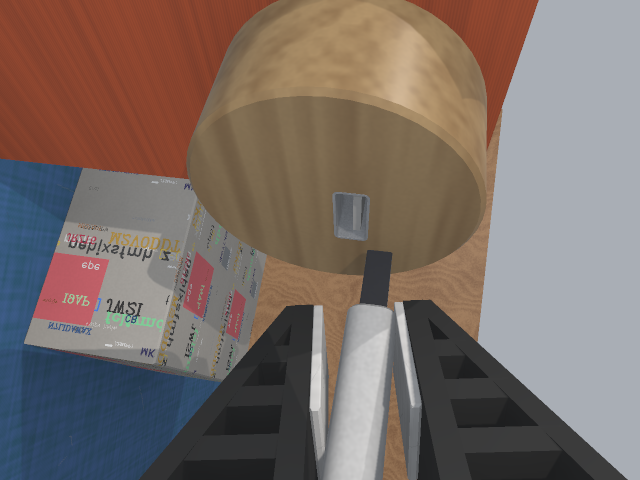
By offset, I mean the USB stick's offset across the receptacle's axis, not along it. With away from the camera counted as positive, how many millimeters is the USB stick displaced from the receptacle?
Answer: 14.1 mm
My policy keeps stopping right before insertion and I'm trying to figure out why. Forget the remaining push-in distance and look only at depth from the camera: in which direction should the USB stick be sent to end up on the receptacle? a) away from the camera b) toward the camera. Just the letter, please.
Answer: b
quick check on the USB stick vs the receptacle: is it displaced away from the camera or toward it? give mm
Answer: away from the camera, 14.1 mm
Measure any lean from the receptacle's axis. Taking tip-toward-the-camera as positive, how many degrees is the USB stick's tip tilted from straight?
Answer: -6 degrees
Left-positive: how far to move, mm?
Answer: 6.1 mm
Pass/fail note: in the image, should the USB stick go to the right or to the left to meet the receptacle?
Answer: To the left
